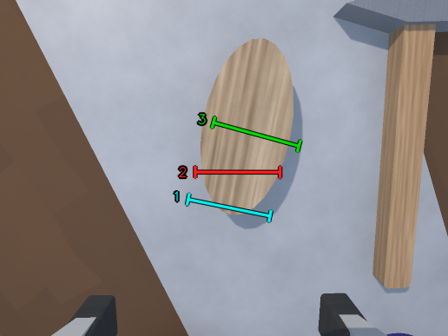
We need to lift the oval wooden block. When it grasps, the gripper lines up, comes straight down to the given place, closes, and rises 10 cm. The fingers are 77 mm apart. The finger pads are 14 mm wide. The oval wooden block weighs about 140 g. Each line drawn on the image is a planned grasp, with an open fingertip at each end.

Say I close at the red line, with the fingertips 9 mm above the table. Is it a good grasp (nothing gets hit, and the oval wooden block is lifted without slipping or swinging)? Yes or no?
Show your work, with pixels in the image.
Open fingertips: (195, 172) and (280, 172)
Way in: clear.
The fingers overlap it by 21 mm from their tips.
Width at the pads: 65 mm
Once gripped, the pads press on it about 15° from head-on.
Weight: about 140 g
Center of mass: (244, 131), 37 mm horizontally from the middle of where it's gripped
The pads can hold that.
Answer: Yes
